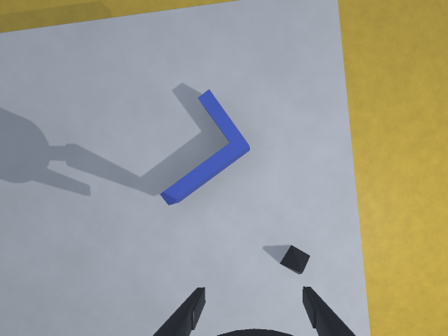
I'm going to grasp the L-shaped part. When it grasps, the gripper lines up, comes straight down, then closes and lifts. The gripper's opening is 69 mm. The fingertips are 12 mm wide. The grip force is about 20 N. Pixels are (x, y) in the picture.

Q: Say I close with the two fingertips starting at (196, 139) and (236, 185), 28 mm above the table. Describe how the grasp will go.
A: It's held firmly, and lifts cleanly.
